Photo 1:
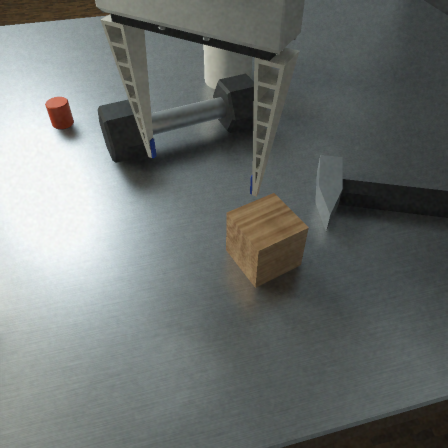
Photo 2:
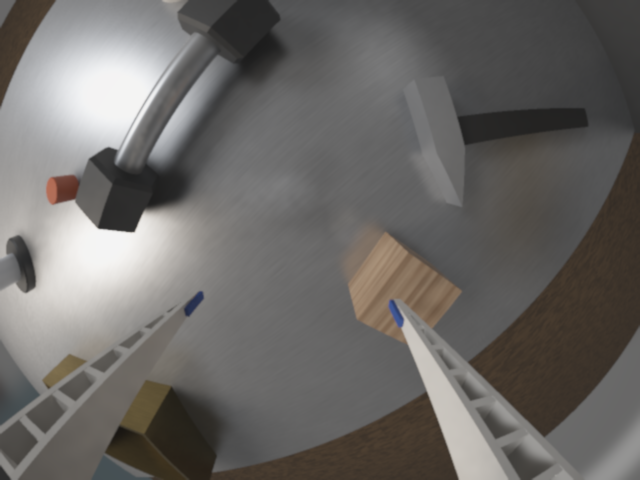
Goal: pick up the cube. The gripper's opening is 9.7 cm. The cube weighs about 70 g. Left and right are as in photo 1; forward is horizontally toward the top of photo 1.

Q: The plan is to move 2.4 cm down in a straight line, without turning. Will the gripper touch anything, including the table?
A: Yes.
